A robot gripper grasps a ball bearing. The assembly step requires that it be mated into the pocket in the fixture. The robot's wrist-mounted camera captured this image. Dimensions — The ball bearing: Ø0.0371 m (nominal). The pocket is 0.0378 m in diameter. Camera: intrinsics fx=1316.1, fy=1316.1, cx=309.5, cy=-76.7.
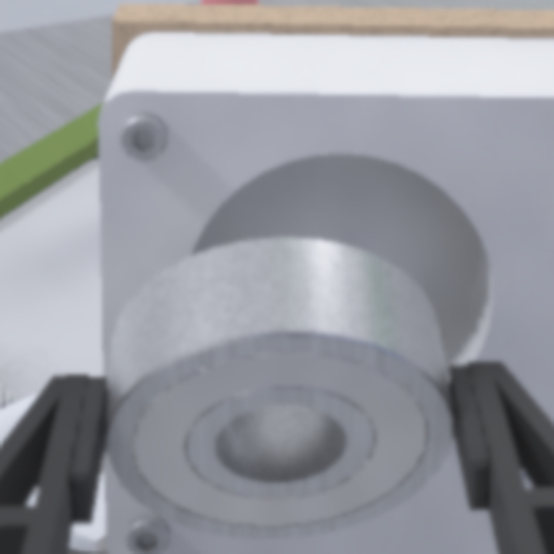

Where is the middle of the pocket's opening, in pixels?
[339, 298]
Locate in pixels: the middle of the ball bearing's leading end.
[276, 348]
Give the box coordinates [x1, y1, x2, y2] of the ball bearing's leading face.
[112, 238, 438, 444]
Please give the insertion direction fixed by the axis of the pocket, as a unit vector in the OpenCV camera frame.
[-0.01, -0.21, 0.98]
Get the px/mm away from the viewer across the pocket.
7.5
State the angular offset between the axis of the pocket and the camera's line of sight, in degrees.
28°
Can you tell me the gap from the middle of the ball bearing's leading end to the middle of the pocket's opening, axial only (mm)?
12 mm
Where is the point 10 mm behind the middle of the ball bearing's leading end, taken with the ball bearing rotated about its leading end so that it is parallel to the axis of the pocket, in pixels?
[274, 398]
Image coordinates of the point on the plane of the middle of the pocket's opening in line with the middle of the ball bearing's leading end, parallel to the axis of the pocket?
[278, 296]
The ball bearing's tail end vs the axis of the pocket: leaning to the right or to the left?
Right
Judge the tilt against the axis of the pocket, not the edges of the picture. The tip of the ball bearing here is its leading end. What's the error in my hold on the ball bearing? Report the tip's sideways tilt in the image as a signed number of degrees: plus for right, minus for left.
-3°
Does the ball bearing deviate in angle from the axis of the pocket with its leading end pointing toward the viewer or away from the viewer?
Toward
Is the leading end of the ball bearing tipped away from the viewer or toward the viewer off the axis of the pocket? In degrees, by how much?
Toward, 23°
